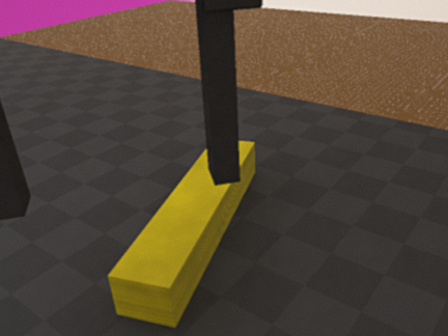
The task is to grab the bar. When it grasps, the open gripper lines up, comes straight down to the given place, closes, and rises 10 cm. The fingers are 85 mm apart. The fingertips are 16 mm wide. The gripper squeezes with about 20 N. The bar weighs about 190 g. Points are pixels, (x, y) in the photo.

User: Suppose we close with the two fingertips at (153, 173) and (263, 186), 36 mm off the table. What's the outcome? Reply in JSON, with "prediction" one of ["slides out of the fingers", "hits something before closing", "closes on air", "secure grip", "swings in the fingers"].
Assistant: {"prediction": "closes on air"}
